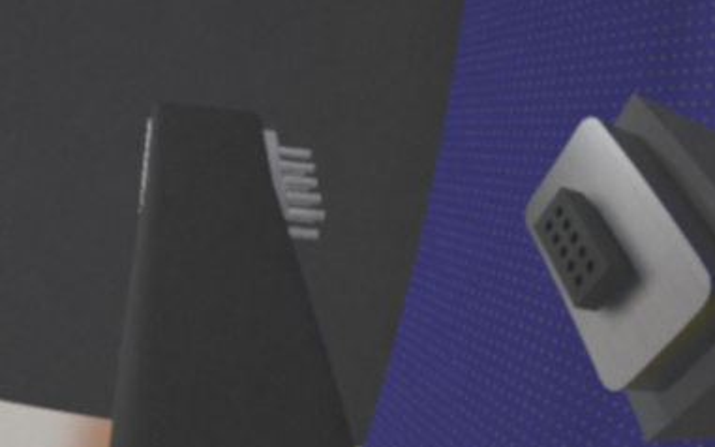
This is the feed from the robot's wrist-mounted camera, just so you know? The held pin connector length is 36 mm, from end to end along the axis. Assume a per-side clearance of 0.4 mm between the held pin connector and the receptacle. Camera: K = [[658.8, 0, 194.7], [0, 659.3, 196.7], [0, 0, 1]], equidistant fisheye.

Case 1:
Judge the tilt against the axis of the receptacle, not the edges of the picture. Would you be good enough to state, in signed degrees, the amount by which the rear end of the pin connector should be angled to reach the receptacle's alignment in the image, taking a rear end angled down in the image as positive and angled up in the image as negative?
-6.2°
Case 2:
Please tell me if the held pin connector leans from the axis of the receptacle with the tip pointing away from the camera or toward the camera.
toward
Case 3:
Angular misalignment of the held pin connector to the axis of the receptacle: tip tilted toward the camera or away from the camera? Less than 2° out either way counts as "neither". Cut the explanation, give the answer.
toward
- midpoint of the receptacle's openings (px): (568, 245)
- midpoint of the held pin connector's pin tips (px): (313, 192)
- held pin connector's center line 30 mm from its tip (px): (171, 178)
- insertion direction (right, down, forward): [0.96, 0.20, 0.18]
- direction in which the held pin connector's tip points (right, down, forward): [0.99, 0.10, 0.08]
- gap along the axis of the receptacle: 0.0732 m
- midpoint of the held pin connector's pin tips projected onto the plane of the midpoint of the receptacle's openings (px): (566, 249)
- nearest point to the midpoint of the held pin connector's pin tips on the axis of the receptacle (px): (314, 187)
